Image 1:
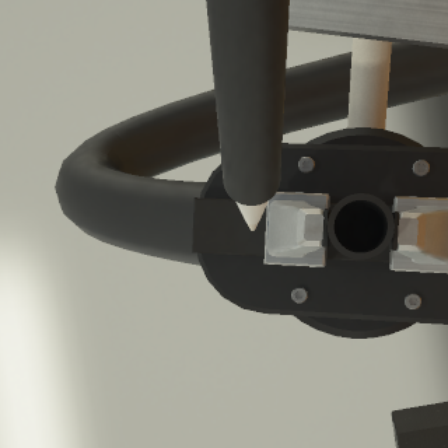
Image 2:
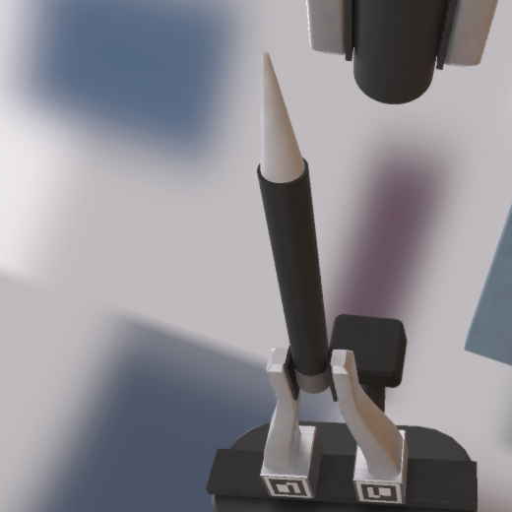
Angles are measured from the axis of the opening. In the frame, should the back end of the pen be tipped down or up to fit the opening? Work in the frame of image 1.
down
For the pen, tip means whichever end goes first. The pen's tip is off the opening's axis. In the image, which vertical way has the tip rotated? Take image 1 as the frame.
Down
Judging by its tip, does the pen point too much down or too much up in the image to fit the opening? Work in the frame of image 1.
down
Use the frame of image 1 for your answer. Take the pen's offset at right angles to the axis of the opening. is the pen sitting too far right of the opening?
no
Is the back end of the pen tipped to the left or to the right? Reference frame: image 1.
right
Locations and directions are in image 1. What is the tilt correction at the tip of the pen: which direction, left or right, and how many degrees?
Right, 6°
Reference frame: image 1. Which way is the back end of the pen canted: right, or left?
It's canted right.
